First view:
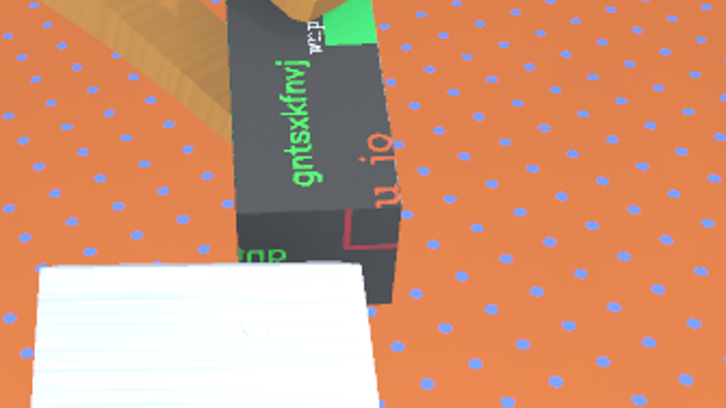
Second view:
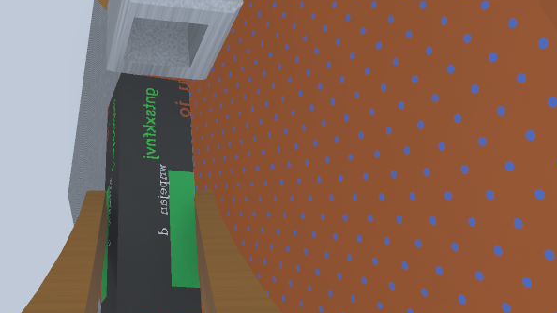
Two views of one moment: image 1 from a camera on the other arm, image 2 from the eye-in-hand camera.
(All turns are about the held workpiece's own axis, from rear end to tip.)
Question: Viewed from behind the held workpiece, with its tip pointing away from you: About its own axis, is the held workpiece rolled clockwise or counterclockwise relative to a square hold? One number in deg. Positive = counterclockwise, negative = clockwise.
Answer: -15
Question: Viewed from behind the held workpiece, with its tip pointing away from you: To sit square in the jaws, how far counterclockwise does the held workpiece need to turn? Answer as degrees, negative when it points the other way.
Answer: 15
